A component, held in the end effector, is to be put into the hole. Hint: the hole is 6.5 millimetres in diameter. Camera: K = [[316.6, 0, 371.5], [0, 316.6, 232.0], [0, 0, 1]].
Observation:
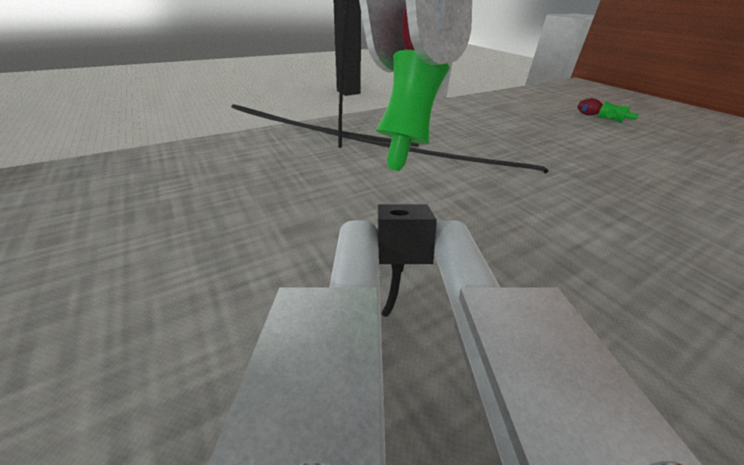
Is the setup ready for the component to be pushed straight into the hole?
Not yet. Swing the component's back end 13 degrees to the left and 10 degrees nearer to the camera, pivoting on its tip. Shift the component 2.2 mm to the right and 1.2 mm nearer to the camera. Then slide it straight in.

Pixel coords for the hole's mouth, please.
(399, 212)

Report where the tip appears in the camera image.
(394, 170)

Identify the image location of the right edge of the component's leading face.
(399, 171)

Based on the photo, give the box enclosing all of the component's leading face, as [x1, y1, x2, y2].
[388, 168, 399, 171]

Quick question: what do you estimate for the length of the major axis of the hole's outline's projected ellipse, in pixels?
19 px

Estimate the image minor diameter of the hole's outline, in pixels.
6 px

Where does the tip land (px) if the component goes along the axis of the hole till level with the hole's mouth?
(393, 211)

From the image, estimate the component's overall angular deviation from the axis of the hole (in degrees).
17 degrees
